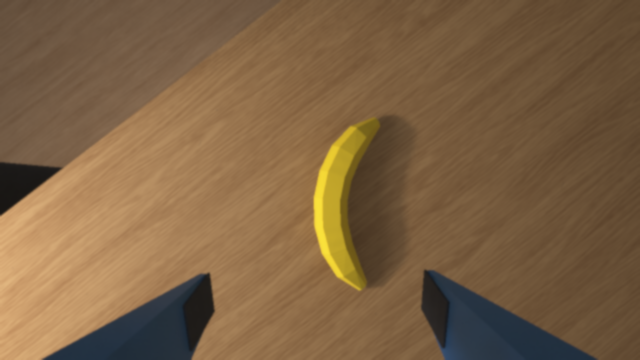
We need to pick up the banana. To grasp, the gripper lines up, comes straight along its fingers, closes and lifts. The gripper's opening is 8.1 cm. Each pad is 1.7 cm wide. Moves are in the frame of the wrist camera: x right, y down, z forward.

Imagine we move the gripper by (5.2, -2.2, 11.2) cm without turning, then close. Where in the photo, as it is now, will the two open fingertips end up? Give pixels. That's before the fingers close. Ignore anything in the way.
(332, 205) and (430, 204)

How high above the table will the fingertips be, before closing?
1.5 cm

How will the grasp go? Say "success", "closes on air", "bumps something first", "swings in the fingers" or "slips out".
bumps something first

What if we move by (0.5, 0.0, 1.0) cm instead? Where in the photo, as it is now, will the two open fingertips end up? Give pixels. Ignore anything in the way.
(233, 282) and (423, 279)

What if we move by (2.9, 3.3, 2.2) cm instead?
(293, 341) and (465, 339)
